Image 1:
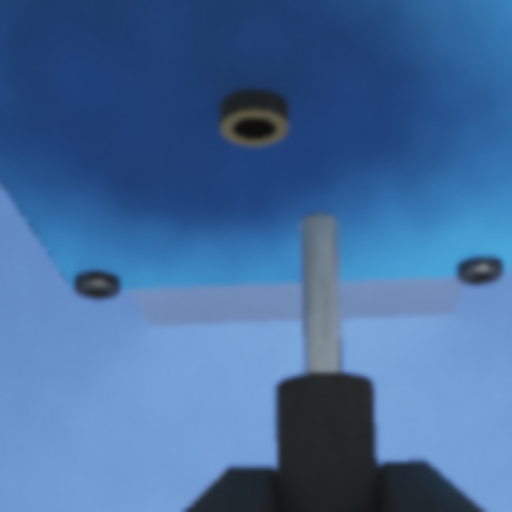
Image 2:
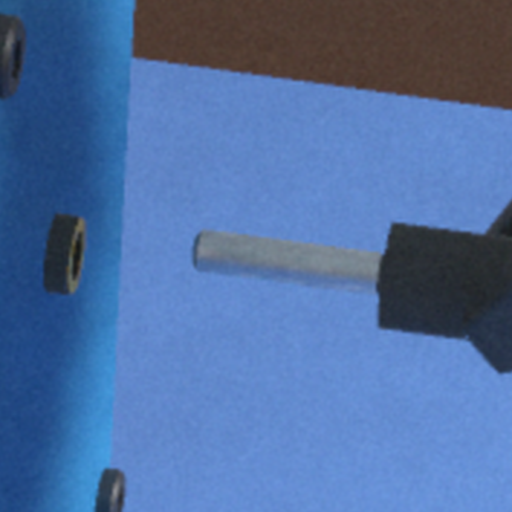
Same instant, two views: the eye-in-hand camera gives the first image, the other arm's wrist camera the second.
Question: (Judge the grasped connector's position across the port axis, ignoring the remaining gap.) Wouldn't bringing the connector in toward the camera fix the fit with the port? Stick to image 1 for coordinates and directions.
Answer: Yes

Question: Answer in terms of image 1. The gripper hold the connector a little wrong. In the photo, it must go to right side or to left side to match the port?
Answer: Left side

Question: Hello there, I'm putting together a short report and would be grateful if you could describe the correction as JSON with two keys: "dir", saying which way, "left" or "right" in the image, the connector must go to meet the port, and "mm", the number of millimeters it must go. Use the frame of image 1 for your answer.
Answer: {"dir": "left", "mm": 6.4}
